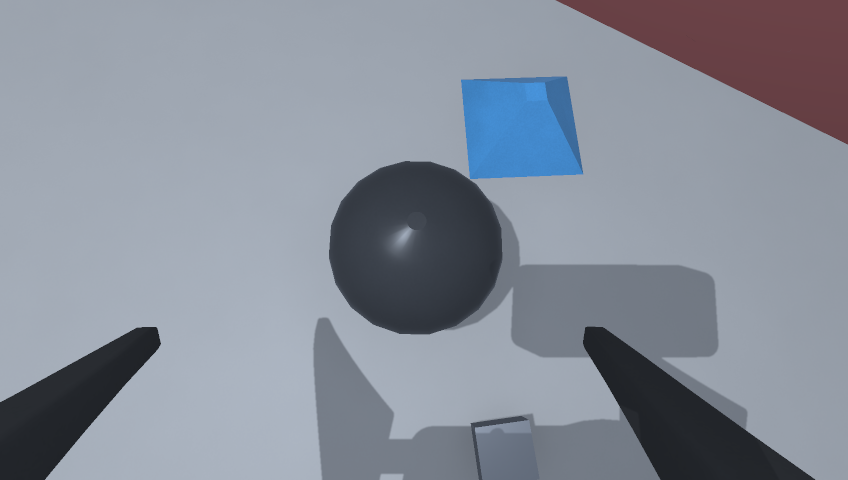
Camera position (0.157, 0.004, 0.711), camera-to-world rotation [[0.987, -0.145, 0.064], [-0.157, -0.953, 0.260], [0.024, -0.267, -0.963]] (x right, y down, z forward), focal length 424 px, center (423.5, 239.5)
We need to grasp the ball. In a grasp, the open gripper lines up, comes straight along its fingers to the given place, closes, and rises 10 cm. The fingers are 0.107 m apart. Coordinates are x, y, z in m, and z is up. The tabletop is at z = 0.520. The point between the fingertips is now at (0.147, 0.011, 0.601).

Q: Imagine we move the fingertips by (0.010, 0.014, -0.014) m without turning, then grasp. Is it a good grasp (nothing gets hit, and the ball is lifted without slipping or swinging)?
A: No.

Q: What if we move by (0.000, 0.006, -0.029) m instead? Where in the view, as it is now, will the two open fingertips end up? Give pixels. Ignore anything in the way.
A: (212, 321) and (544, 321)

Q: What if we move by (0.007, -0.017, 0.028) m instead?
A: (107, 420) and (703, 417)

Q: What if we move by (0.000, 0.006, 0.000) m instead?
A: (159, 313) and (578, 313)

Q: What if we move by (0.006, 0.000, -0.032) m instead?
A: (236, 337) and (565, 337)

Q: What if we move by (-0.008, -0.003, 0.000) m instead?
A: (126, 355) and (557, 354)

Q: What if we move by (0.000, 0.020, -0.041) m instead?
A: (226, 286) and (525, 286)
